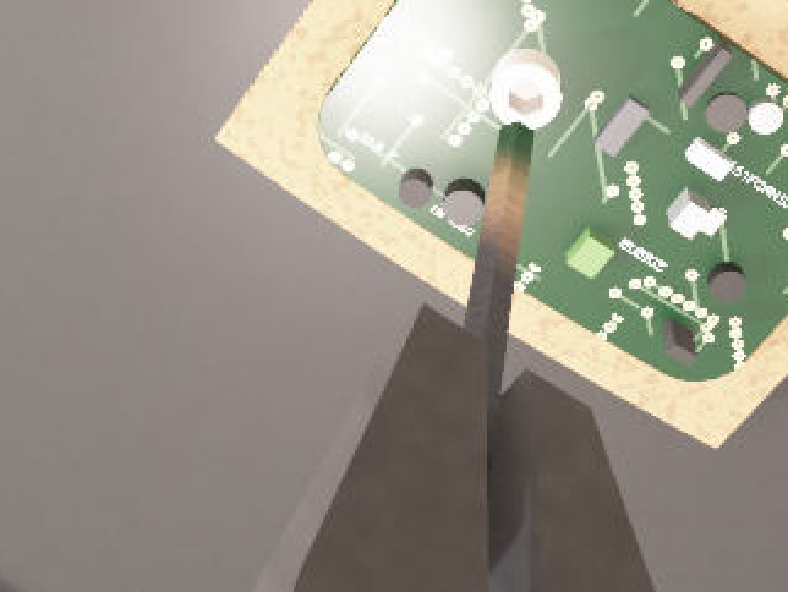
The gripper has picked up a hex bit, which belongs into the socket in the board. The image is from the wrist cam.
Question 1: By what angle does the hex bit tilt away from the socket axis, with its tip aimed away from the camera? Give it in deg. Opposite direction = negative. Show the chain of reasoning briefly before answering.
Tip at [516, 136]
30 mm back along its center line: [497, 254]
If it were straight, that would be at [511, 233]
The difference has a component of 22.6 px farther from the camera
At about 7.3 px/mm, that's 22.6 / 7.3 = 3.1 mm
Its tail end leans asin(3.1 / 30) = 6° that way, so its tip points closer to the camera
Answer: -6
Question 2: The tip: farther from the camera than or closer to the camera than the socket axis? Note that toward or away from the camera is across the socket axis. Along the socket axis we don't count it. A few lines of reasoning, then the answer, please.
Tip at [516, 136], socket at [525, 98]
Gap along the axis ≈ 12.5 mm
Pushed straight in, it lands at [518, 103]
Its miss has a component of 6.3 px farther from the camera
Scale that way ≈ 6.15 px/mm
Offset = 6.3 / 6.15 = 1.0 mm
Answer: farther
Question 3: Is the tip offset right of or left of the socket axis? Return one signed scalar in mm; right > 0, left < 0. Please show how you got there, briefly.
Tip at [516, 136], socket at [525, 98]
Gap along the axis ≈ 12.5 mm
Pushed straight in, it lands at [518, 103]
Its miss has a component of 7.4 px left
Scale that way ≈ 6.67 px/mm
Offset = 7.4 / 6.67 = 1.1 mm
Answer: -1.1
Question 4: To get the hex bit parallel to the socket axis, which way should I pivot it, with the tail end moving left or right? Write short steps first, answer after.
Tip at [516, 136]
30 mm back along its center line: [497, 254]
If it were straight, that would be at [511, 233]
The difference has a component of 13.5 px left
At about 8.47 px/mm, that's 13.5 / 8.47 = 1.6 mm
Its tail end leans asin(1.6 / 30) = 3° that way, so its tip points right
Answer: right
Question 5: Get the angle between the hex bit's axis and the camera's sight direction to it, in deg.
29
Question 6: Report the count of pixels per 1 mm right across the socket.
6.7
